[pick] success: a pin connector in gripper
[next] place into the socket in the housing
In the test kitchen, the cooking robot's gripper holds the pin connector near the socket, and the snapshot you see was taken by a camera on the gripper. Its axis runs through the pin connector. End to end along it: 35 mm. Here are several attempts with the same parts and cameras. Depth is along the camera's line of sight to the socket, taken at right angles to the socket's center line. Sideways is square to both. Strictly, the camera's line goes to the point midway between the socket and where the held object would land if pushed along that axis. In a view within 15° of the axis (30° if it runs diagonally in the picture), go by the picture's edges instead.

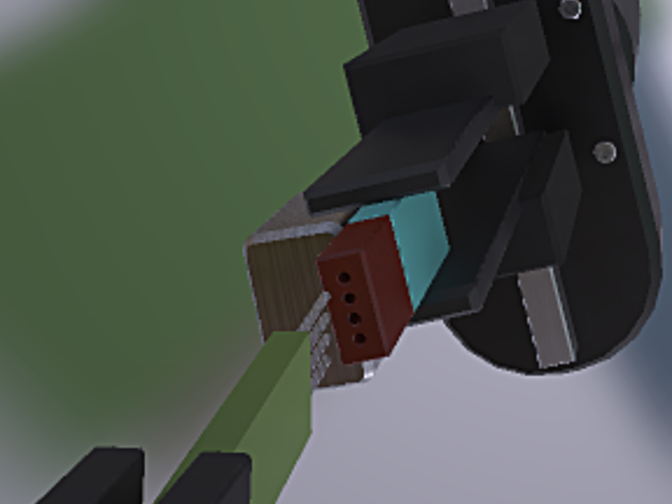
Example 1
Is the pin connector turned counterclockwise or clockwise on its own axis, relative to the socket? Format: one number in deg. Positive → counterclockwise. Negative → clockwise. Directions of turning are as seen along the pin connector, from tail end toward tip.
-15.2
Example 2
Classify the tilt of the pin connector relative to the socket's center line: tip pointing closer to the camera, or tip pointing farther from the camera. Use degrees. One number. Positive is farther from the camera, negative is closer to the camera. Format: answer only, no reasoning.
-2.1
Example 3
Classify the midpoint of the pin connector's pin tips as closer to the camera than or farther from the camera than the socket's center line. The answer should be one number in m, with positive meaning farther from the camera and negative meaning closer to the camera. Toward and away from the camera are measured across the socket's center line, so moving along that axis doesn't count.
-0.0008

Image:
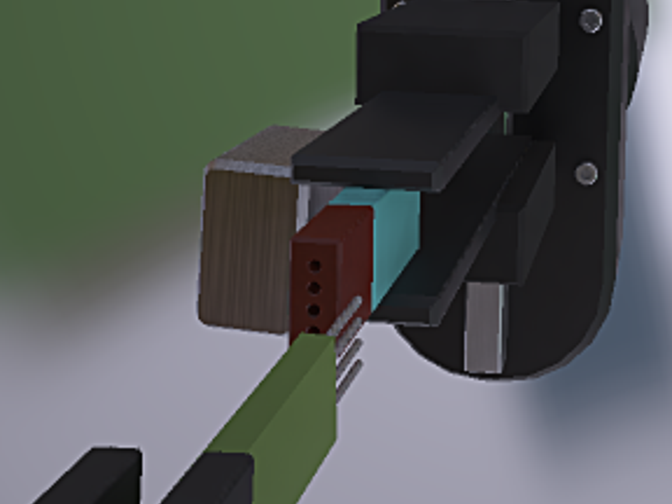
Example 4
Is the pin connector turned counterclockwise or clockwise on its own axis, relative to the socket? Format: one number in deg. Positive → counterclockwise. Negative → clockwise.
0.0
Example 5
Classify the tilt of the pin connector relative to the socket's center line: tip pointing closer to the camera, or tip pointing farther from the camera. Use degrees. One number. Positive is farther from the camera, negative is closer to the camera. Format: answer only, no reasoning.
-4.9

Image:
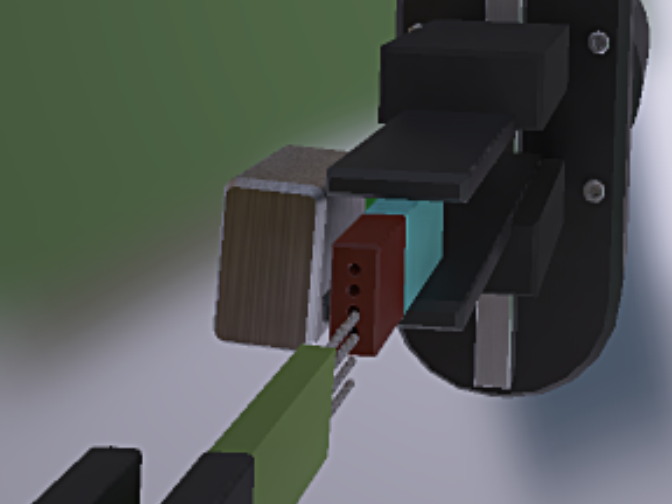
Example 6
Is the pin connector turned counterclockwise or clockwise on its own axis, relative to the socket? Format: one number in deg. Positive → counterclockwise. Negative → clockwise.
-3.1
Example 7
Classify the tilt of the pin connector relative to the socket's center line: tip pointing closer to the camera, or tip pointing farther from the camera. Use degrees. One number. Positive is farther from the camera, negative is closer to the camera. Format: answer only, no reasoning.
-2.3

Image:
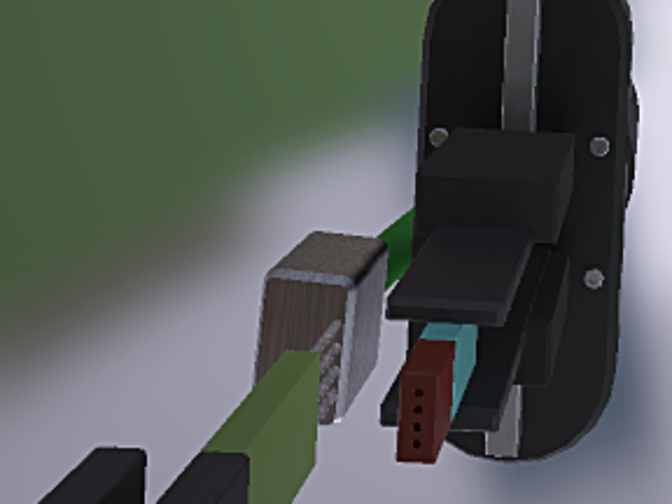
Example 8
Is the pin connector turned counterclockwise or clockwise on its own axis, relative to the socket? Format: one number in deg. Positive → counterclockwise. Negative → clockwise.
0.8
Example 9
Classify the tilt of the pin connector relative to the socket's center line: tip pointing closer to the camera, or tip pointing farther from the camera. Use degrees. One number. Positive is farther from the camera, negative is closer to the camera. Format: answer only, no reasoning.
0.0
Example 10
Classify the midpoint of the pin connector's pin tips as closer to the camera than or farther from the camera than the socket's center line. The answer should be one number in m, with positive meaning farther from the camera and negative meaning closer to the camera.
-0.0232

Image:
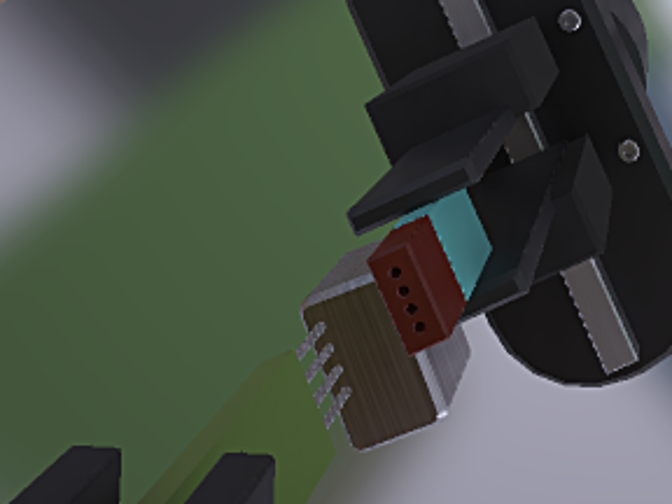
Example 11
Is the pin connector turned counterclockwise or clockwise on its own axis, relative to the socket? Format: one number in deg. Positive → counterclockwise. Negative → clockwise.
-1.6
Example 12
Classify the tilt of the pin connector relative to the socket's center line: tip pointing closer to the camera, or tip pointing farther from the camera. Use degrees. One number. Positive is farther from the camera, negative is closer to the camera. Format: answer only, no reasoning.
0.2
